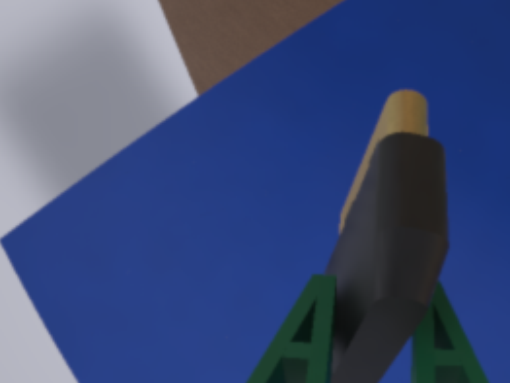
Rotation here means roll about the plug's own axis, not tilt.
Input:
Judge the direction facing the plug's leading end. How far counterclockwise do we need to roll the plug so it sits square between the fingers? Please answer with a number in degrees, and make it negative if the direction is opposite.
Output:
-14
